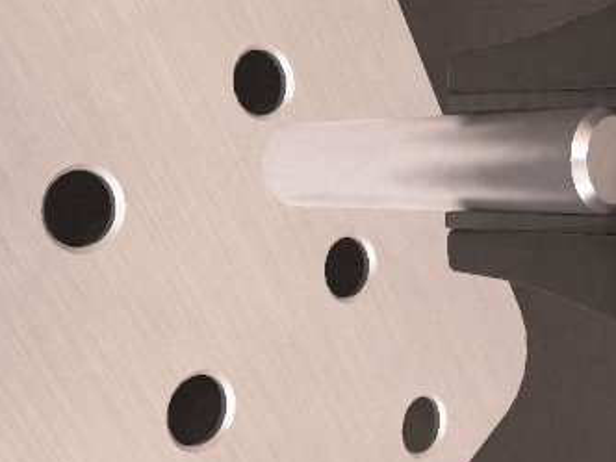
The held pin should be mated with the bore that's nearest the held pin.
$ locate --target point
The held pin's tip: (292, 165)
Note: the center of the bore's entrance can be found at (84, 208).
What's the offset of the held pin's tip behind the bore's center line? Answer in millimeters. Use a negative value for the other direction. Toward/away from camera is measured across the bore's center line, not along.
9.0
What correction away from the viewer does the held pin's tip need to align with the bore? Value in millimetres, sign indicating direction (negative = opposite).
-9.0
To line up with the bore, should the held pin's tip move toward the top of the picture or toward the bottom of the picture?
Down
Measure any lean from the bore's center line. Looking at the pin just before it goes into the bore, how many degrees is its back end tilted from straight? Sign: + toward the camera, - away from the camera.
+7°
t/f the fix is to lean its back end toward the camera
false
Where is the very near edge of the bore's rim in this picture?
(47, 208)
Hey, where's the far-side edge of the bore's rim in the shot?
(119, 208)
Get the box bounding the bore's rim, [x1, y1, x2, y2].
[47, 169, 119, 248]
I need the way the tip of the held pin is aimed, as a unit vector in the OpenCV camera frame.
[-0.74, 0.01, 0.67]
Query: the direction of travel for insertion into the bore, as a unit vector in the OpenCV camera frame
[-0.82, 0.00, 0.58]
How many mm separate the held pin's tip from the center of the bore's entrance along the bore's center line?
28.4 mm
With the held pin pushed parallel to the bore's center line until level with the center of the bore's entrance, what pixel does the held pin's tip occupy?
(147, 165)
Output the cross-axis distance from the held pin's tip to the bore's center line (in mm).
10.7 mm
